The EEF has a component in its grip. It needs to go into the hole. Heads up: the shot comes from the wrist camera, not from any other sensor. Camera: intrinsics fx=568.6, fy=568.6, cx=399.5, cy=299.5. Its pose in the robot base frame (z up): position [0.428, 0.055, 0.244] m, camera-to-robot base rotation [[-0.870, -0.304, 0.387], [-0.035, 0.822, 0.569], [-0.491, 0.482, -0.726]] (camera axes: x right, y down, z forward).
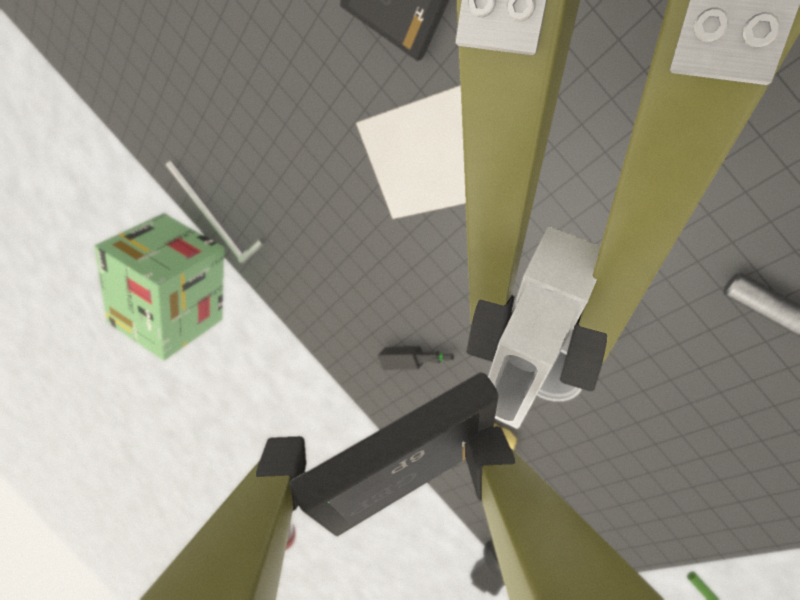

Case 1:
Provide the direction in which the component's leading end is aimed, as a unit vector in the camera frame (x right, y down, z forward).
[0.87, -0.46, 0.18]
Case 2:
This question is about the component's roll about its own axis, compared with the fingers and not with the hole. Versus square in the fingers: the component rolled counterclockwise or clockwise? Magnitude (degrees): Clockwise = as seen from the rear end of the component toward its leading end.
13 degrees counterclockwise
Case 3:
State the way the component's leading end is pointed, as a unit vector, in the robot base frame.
[-0.55, -0.31, -0.78]
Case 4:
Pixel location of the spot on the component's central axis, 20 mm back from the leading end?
(413, 454)
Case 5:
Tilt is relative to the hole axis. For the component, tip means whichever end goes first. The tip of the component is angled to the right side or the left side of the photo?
It is angled to the right side.
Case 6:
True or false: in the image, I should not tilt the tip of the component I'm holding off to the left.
False
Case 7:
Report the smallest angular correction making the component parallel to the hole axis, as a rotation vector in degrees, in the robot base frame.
[-1, -31, 13]
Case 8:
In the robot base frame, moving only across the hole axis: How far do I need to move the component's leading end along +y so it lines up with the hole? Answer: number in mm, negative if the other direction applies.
6.6
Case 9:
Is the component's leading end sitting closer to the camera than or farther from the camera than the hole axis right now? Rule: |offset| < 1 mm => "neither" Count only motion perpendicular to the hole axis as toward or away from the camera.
Closer
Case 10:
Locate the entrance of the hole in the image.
(509, 391)
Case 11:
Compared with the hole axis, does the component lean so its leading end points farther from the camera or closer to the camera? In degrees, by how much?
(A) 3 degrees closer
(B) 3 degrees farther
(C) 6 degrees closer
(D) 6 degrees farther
C
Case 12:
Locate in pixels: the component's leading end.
(487, 410)
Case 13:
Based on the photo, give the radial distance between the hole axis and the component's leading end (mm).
7.4
